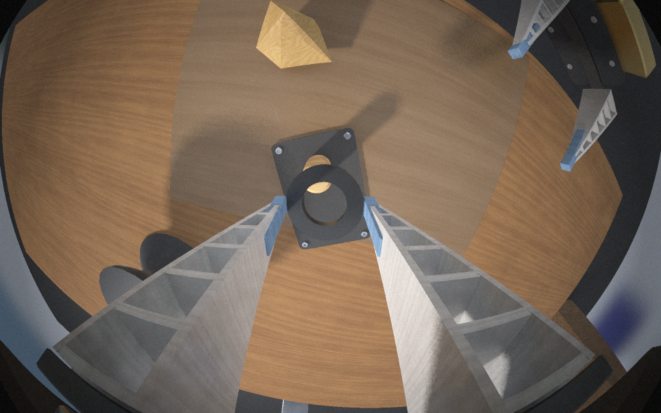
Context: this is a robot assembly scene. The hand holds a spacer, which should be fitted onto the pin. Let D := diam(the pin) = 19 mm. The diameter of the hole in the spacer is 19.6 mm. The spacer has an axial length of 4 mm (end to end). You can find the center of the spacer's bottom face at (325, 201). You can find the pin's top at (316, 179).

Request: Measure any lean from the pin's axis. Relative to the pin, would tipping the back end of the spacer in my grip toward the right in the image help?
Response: Yes

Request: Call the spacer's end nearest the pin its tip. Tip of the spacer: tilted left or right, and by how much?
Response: Right by 7°

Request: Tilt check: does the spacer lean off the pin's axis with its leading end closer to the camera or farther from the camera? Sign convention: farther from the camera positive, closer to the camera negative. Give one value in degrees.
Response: 5
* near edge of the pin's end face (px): (317, 167)
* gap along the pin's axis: 37.3 mm
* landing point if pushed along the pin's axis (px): (326, 179)
